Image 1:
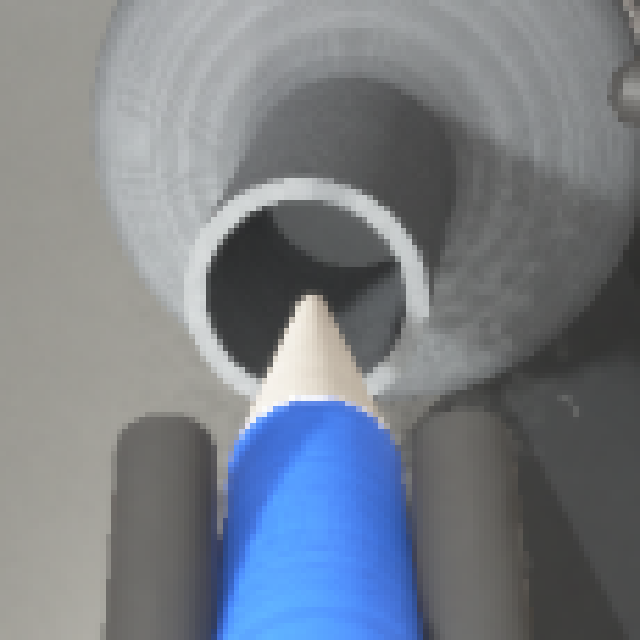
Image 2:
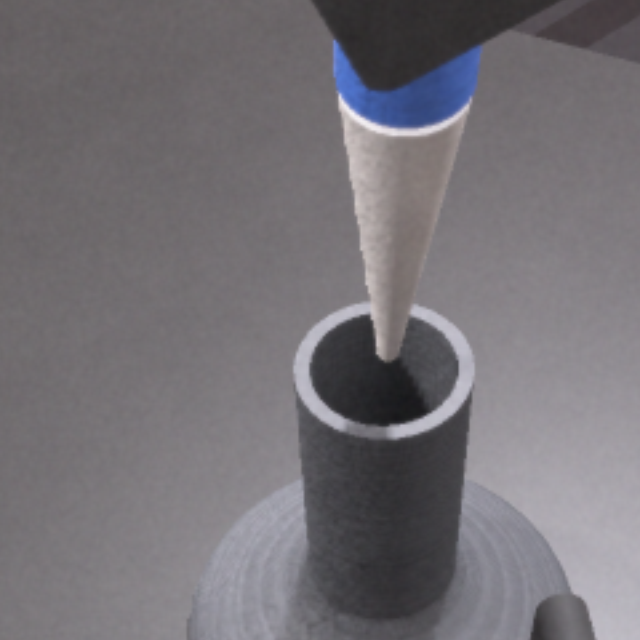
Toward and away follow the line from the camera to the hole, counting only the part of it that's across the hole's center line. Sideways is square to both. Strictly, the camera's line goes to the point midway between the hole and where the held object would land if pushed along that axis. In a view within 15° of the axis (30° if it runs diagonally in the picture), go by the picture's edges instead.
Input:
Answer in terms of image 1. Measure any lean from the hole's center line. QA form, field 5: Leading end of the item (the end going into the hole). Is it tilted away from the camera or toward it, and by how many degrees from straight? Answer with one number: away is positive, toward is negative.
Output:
2°
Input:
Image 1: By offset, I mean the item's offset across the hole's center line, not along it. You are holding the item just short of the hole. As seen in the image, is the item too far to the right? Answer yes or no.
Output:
Yes
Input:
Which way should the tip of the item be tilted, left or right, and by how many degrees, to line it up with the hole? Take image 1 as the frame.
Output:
Right, 6 degrees
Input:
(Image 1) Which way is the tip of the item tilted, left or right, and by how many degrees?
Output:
Left, 6 degrees
